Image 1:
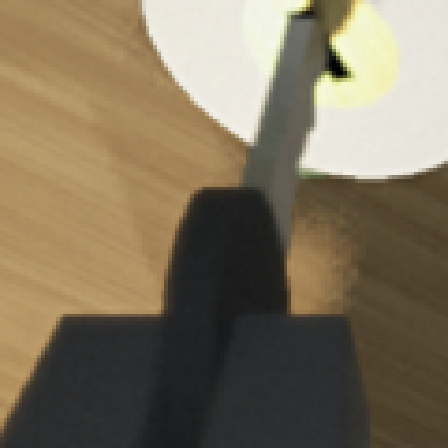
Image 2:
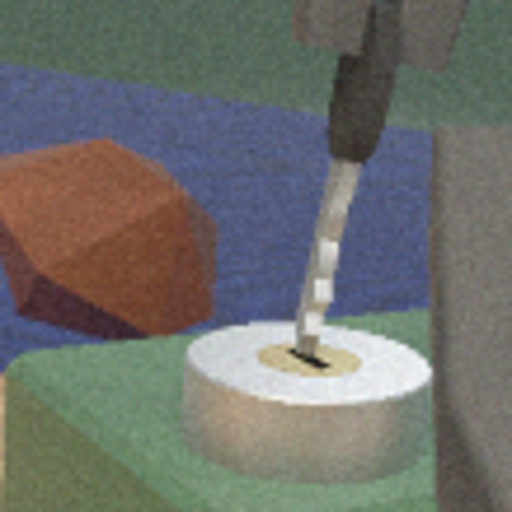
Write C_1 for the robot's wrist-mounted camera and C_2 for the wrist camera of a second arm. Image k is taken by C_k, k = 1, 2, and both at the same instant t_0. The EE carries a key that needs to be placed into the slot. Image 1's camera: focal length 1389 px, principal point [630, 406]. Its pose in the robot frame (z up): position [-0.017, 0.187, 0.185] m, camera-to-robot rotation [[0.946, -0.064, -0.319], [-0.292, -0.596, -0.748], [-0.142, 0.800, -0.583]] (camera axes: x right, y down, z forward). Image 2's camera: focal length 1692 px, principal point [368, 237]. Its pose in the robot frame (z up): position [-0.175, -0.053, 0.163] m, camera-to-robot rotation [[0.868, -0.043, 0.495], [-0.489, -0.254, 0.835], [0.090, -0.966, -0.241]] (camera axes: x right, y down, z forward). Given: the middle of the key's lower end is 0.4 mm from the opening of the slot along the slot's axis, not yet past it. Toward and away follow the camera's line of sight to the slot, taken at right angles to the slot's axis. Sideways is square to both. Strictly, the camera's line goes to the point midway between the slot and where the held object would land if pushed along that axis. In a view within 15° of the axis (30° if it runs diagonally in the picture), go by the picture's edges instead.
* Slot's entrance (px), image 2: [309, 359]
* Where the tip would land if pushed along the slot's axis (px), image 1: [313, 32]
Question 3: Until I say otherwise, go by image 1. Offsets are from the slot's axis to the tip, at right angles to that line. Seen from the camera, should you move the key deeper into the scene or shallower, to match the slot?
Deeper
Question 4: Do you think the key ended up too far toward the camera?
Yes
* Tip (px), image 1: [312, 35]
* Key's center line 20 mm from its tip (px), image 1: [272, 194]
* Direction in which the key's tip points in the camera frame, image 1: [0.00, -0.76, 0.65]
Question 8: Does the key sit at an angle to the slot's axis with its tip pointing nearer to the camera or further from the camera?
Further
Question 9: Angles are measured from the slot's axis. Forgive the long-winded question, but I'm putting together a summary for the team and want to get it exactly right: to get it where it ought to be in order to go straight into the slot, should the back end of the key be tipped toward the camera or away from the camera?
Away
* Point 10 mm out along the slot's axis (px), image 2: [315, 284]
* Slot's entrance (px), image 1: [321, 45]
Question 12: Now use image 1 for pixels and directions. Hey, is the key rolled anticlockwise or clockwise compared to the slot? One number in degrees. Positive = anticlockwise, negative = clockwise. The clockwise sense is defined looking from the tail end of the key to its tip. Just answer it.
-23
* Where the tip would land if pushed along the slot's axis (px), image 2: [304, 355]
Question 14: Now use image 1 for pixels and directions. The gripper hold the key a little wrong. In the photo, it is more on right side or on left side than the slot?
Left side
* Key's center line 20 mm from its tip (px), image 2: [337, 201]
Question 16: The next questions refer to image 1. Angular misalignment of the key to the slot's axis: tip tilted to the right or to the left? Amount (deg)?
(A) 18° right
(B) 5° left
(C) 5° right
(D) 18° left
B
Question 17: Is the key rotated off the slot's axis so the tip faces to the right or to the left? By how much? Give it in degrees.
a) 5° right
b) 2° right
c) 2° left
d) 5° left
d
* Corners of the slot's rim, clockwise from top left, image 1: [283, 12], [309, 5], [358, 78], [333, 84]
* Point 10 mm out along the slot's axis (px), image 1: [287, 126]
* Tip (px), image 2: [304, 353]
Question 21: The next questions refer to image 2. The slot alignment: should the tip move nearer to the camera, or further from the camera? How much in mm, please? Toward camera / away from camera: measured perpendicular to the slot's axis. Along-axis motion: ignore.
1.2 mm nearer
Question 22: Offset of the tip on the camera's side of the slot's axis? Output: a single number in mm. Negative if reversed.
-1.2
